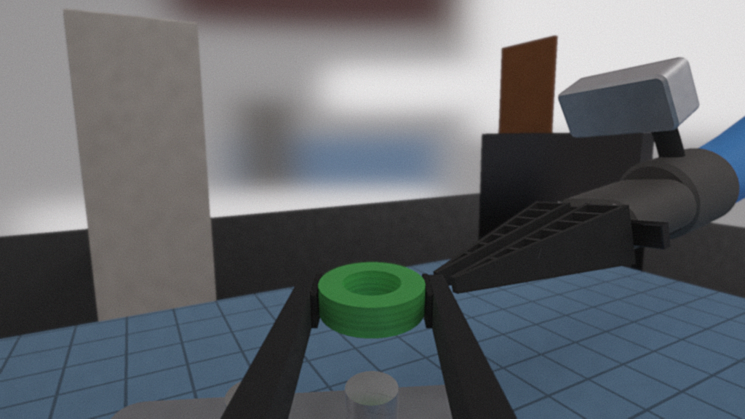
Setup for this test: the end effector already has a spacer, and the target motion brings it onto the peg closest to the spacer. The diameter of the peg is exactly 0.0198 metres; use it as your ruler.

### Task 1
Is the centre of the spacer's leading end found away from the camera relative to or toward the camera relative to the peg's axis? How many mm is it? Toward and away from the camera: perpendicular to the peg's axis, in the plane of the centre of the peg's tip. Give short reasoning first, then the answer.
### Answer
Leading end at (371, 310), peg at (371, 387)
Gap along the axis ≈ 28.4 mm
Pushed straight on, it lands at (372, 378)
Its miss has a component of 8.8 px away from the camera
Scale that way ≈ 1.69 px/mm
Offset = 8.8 / 1.69 = 5.2 mm
Answer: Away, 5.2 mm
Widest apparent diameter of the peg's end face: 53 px
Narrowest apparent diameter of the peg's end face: 34 px
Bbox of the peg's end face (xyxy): [345, 371, 398, 405]
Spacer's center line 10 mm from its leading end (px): (371, 285)
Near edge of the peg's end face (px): (371, 405)
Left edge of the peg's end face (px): (345, 387)
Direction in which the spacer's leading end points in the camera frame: [0.00, 0.97, 0.25]
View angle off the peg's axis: 53°
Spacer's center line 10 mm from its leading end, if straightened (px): (371, 285)
